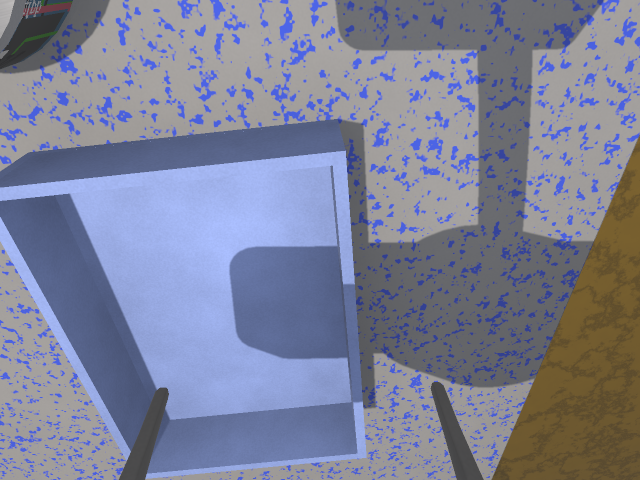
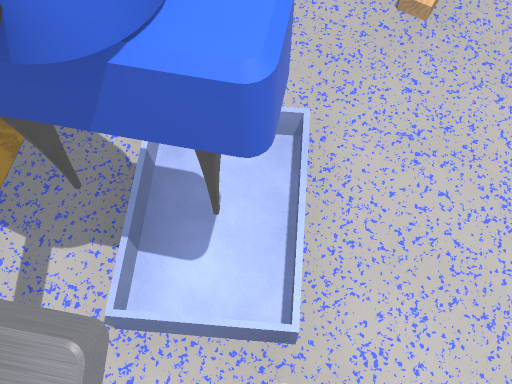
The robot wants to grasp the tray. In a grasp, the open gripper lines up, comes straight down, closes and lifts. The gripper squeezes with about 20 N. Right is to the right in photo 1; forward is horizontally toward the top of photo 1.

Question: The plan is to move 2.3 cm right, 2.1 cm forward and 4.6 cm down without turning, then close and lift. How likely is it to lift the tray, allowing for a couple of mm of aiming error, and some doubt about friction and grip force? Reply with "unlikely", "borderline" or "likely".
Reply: likely
